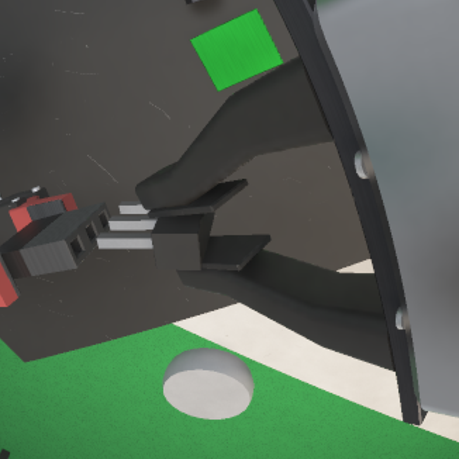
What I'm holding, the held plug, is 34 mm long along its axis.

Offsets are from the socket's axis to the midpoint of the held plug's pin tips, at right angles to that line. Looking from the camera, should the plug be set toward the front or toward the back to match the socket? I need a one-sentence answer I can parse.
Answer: It should be set toward the back.
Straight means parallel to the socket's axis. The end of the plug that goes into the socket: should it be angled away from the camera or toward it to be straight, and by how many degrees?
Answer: Away from the camera, 7°
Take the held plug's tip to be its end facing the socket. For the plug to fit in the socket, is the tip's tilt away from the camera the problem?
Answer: No
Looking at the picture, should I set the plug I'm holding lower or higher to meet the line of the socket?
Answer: lower
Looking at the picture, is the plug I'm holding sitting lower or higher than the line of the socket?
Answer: higher
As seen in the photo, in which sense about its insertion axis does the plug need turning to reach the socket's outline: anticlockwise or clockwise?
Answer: clockwise
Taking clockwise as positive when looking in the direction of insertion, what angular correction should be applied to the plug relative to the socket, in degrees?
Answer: 5°
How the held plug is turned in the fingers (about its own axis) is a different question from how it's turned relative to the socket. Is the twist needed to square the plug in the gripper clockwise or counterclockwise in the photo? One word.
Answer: clockwise
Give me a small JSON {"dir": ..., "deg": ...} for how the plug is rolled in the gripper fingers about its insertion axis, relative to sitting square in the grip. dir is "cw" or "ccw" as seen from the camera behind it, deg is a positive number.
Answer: {"dir": "ccw", "deg": 6}
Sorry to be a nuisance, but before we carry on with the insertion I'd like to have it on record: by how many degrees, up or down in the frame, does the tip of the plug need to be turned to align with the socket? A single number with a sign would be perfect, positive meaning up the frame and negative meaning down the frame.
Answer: -11°
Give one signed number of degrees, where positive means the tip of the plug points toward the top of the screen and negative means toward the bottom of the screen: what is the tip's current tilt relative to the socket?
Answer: 11
